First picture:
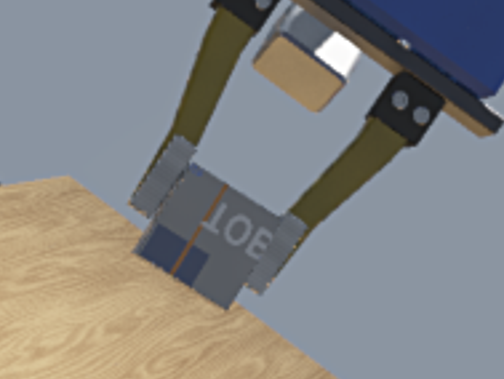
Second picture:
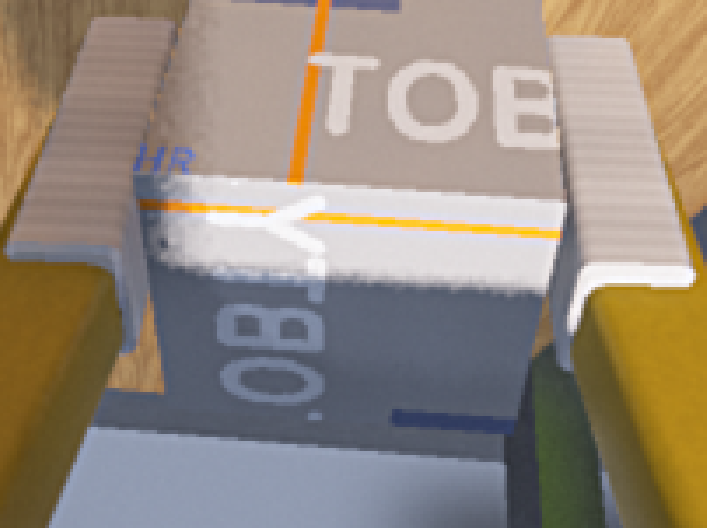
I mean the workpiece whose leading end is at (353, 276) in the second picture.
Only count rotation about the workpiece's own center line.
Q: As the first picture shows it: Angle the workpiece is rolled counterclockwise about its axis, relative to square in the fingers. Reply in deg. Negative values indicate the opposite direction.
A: +2.5
